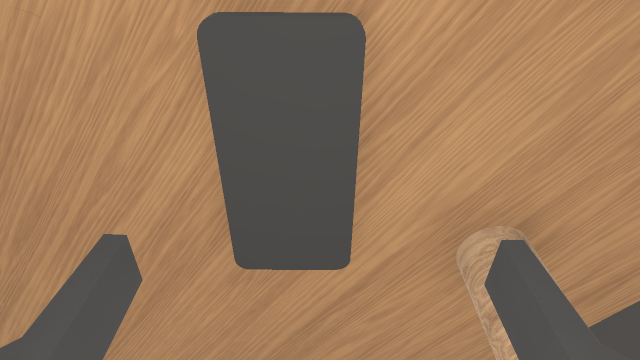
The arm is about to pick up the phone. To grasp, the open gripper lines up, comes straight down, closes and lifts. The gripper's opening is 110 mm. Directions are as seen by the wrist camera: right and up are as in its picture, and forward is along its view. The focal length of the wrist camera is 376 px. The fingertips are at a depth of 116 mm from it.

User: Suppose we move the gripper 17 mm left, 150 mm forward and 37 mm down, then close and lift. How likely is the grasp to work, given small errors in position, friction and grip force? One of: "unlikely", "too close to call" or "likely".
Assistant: unlikely

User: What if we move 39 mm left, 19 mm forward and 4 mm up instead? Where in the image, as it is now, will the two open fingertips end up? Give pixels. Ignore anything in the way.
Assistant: [52, 236] and [358, 241]

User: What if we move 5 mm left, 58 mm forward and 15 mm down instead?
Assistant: [186, 265] and [424, 268]

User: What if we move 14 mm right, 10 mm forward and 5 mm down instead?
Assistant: [193, 267] and [520, 271]

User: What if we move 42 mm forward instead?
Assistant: [184, 237] and [446, 240]

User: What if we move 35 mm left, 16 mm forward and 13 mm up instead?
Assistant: [57, 212] and [371, 217]

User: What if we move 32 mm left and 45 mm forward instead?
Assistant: [111, 236] and [369, 239]
